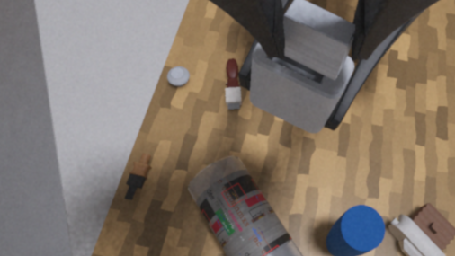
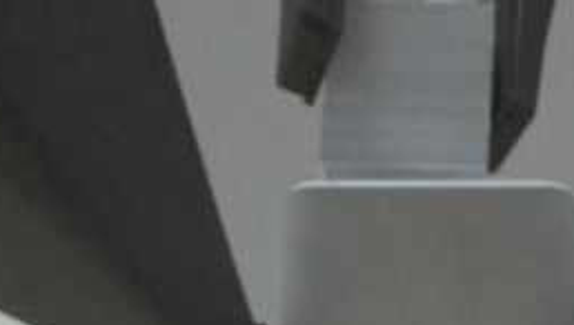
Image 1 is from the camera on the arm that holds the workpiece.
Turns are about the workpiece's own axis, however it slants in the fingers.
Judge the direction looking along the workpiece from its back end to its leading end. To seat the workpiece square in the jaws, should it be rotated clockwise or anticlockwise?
anticlockwise
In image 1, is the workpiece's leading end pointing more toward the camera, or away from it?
away
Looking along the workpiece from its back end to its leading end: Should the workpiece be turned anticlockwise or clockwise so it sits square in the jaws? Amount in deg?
25° anticlockwise
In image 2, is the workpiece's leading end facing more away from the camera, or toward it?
toward
